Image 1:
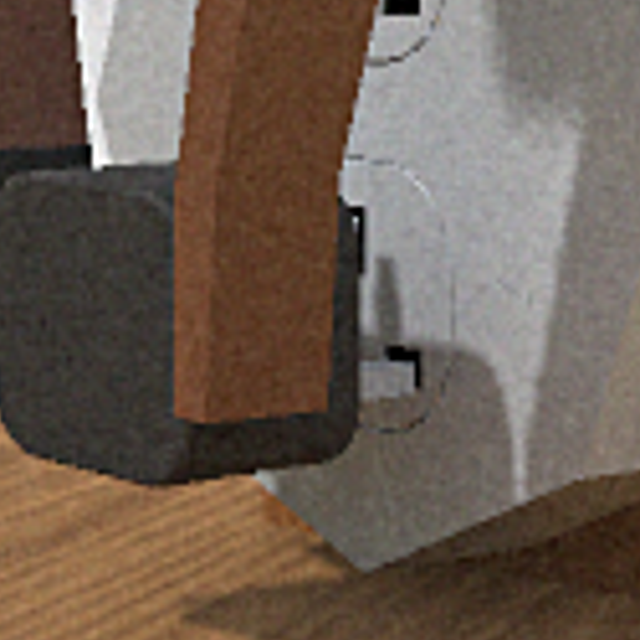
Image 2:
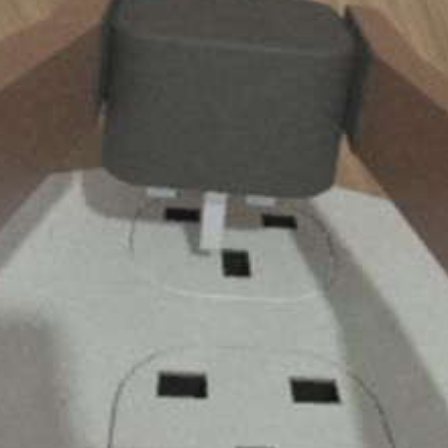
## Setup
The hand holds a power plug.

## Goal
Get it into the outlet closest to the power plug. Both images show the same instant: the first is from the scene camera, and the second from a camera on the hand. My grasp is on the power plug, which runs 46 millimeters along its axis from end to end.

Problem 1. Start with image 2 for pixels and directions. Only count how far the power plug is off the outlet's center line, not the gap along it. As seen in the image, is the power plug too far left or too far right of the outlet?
Too far left
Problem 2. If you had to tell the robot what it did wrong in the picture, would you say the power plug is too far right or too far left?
I'd say it's too far left.
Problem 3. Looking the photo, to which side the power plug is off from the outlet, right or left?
Left
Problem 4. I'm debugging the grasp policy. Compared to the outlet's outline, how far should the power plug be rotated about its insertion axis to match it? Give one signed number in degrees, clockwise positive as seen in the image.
-2°
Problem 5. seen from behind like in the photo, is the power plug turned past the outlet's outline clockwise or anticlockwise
clockwise
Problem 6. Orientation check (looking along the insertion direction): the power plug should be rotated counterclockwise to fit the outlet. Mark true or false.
True
